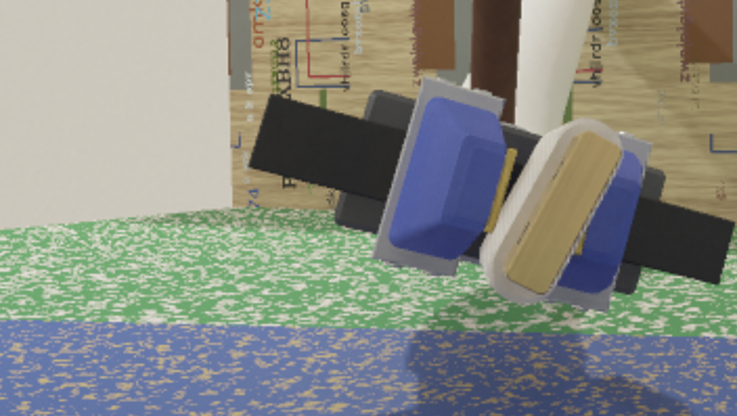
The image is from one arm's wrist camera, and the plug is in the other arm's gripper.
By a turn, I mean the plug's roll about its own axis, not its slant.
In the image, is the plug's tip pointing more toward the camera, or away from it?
Toward
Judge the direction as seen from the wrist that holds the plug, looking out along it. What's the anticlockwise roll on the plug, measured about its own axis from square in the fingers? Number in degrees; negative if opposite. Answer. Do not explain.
13
